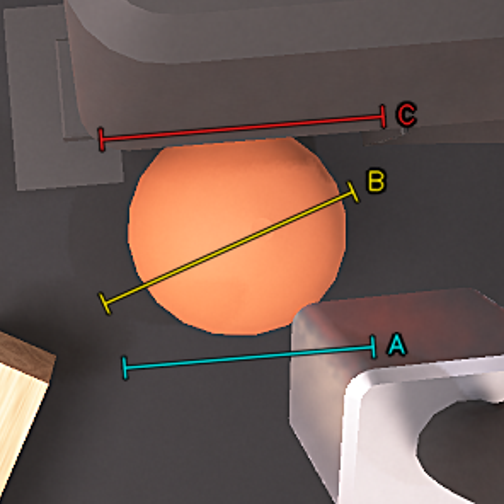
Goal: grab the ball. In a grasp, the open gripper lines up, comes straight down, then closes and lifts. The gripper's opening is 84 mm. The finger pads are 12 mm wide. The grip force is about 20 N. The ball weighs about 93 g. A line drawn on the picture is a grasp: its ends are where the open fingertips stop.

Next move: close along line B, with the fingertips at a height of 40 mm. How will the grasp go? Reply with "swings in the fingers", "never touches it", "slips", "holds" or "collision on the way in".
holds
